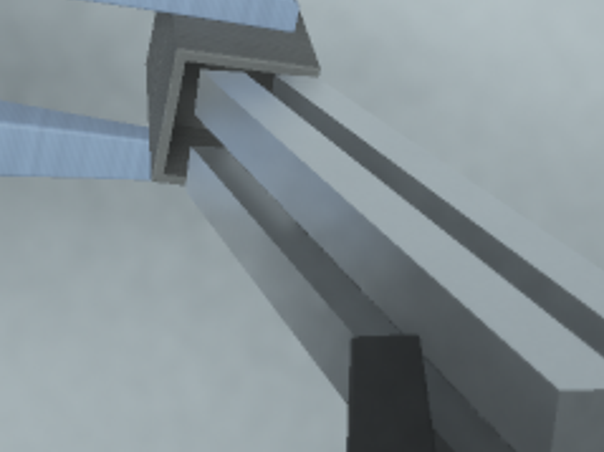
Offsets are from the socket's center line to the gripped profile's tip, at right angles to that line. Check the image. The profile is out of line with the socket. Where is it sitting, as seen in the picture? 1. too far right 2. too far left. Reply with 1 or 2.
1
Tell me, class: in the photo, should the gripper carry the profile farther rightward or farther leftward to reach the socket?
It should carry it farther leftward.
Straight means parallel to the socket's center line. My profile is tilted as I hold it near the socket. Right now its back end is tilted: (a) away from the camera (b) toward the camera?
b
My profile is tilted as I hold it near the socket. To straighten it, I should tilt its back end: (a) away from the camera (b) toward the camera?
a
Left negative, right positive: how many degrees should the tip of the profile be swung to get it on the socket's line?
12°
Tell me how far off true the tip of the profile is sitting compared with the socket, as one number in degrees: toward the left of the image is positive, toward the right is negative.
12°
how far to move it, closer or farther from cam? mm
farther, 0.9 mm
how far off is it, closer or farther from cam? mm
closer, 0.9 mm
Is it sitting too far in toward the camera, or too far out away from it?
Too far in toward the camera
